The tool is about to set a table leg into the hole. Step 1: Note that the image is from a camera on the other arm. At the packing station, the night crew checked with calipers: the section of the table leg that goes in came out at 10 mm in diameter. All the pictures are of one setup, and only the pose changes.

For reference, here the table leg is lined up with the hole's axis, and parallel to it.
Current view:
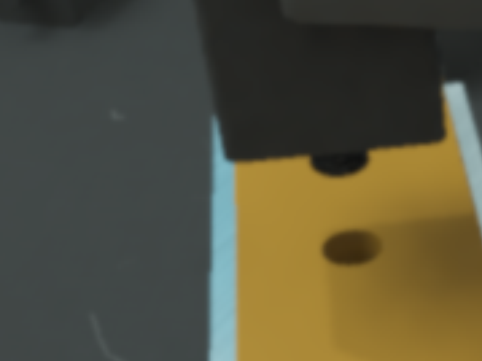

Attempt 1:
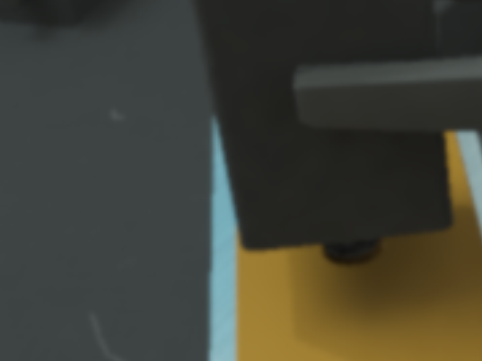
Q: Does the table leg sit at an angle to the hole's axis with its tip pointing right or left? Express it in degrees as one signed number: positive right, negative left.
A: 0
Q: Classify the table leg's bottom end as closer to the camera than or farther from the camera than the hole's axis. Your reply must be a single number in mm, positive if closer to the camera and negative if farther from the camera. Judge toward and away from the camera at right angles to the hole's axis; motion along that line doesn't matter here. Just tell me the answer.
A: +1.9
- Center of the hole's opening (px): (352, 247)
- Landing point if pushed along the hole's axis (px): (352, 254)

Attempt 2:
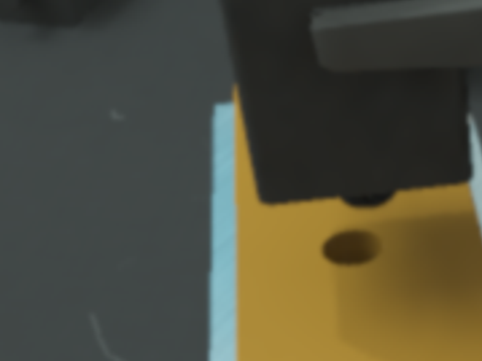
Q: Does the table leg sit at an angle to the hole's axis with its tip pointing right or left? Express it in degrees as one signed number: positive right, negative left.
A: 0
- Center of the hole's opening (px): (352, 247)
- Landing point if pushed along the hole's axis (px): (374, 246)

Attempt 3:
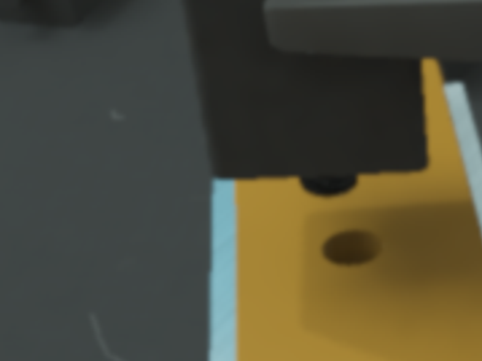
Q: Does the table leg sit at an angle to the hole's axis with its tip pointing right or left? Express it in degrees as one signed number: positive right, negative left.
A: -2
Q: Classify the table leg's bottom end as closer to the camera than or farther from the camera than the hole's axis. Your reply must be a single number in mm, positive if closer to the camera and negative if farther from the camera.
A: -3.1
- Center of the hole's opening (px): (352, 247)
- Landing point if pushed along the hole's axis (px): (338, 238)
